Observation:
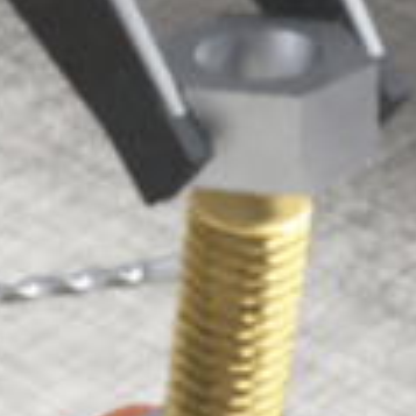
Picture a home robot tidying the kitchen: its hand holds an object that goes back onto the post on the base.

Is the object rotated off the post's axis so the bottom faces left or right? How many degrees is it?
Right, 7.1°

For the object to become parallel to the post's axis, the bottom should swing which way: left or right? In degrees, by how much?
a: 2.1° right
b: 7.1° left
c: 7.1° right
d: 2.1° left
b

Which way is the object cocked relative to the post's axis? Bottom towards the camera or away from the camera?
Towards

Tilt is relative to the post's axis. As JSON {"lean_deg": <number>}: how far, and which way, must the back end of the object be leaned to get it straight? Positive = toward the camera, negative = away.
{"lean_deg": 4.4}

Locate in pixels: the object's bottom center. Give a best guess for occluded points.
[261, 151]

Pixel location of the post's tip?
[249, 198]

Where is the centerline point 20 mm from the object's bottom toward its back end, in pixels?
[260, 55]

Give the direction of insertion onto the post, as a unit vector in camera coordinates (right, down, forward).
[-0.04, 0.91, 0.41]

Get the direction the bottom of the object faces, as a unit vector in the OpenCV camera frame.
[0.07, 0.95, 0.31]

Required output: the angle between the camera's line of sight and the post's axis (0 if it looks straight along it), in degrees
60.2°

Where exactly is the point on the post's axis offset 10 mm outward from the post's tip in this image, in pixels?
[255, 153]

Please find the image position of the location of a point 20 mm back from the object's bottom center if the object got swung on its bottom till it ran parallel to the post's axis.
[272, 60]

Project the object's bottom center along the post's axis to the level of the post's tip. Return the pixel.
[255, 193]
